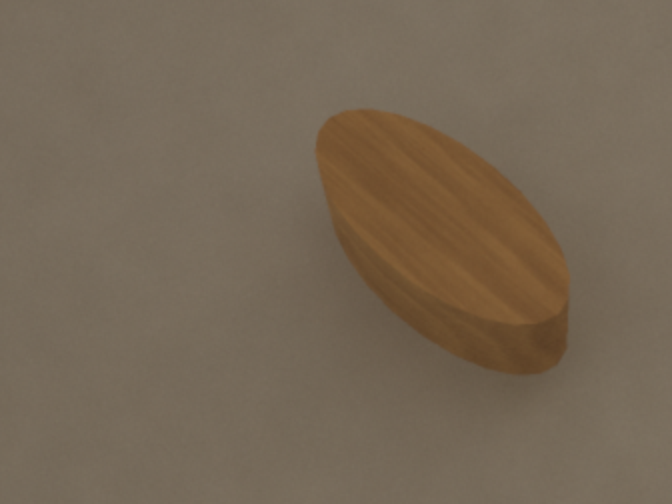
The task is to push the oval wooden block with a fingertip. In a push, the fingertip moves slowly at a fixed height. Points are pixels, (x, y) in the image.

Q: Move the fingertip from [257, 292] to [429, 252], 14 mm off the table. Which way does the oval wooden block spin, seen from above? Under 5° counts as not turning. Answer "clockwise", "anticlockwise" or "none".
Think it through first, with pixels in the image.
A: In the image, it goes mostly right.
The center of mass is at [441, 240]. Projected to the push's height, it's at [442, 246].
The push's line passes through the center of mass.
Pushing right, through the center of mass, slides it with almost no turn.
Answer: none
